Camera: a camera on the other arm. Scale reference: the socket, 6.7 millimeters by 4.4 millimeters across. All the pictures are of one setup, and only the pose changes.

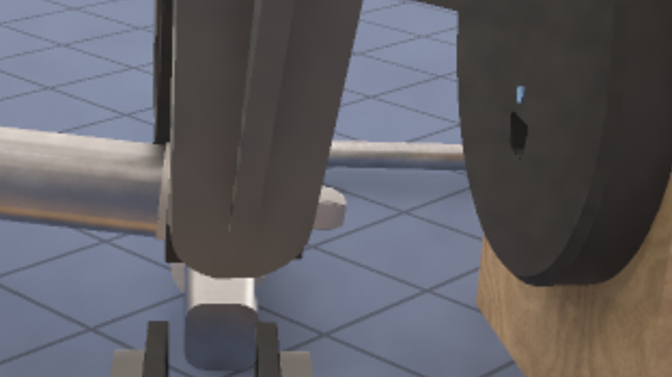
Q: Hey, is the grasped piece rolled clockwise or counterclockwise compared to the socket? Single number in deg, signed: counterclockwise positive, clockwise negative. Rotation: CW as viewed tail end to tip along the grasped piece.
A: +3.2

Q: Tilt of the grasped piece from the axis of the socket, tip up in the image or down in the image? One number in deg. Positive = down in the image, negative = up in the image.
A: +7.5
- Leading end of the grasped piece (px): (343,211)
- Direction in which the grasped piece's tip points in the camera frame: [0.99, 0.11, 0.03]

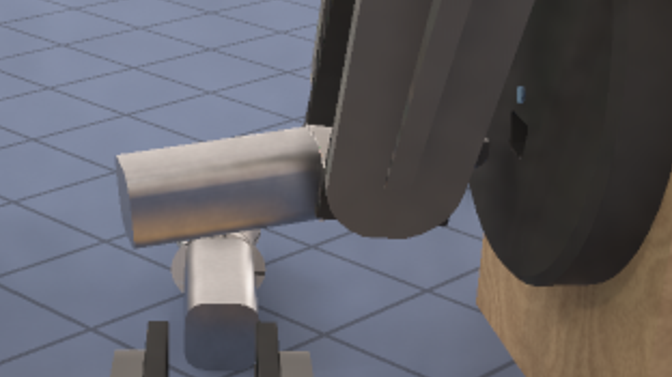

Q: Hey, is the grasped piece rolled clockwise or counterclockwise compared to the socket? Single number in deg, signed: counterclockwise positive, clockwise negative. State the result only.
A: -2.4

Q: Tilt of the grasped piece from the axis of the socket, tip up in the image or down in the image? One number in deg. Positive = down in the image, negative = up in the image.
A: -7.5
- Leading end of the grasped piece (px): (483,146)
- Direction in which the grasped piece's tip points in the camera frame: [0.97, -0.17, 0.16]

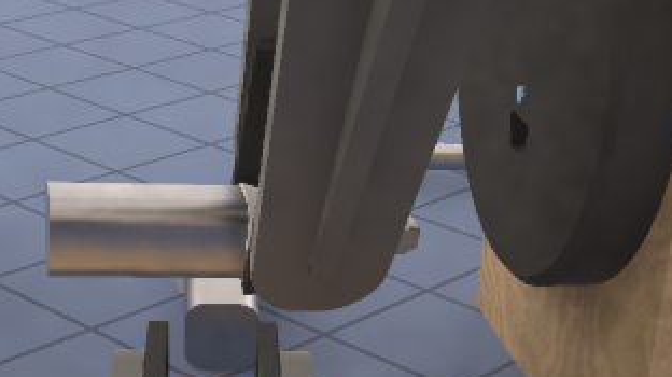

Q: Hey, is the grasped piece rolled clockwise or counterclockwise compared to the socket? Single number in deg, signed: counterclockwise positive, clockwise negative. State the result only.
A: +0.8

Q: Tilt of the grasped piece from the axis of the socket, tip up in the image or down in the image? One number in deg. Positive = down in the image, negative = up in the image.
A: +2.1
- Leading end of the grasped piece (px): (414,233)
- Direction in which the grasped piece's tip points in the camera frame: [0.99, 0.00, 0.16]

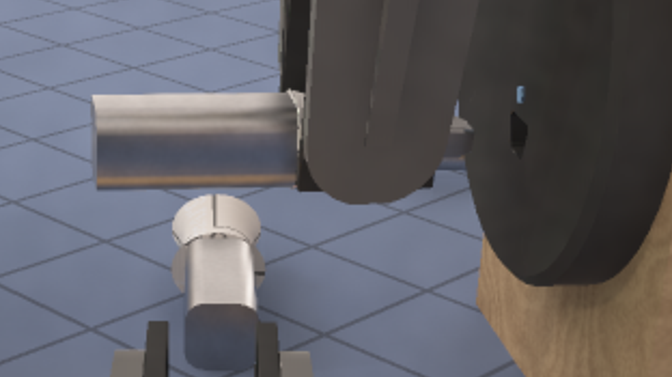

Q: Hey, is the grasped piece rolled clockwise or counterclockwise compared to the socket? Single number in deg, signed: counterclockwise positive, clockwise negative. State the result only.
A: 0.0

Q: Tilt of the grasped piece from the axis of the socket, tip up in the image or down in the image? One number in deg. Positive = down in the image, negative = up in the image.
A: 0.0
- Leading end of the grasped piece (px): (468,136)
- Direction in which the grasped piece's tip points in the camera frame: [0.99, -0.04, 0.14]

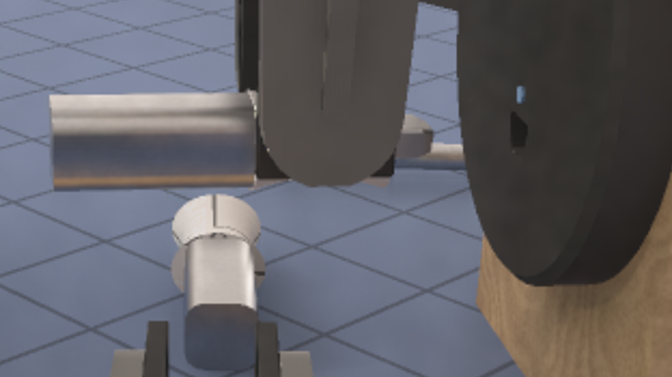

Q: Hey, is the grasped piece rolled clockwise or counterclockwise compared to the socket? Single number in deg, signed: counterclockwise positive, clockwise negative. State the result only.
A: 0.0

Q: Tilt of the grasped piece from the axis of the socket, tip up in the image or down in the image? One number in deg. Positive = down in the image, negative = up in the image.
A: 0.0
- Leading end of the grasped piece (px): (428,137)
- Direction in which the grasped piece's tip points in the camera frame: [0.99, -0.04, 0.15]

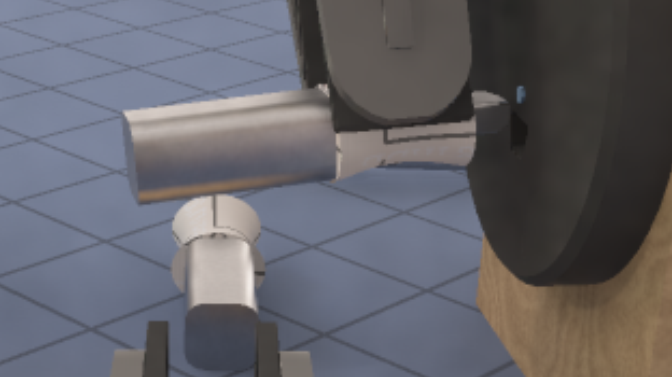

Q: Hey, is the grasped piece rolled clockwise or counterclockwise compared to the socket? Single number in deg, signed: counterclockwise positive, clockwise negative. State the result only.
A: +4.6

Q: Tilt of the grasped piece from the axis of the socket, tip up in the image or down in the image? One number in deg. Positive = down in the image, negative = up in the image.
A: -6.1
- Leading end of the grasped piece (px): (503,110)
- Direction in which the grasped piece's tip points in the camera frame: [0.98, -0.15, 0.15]
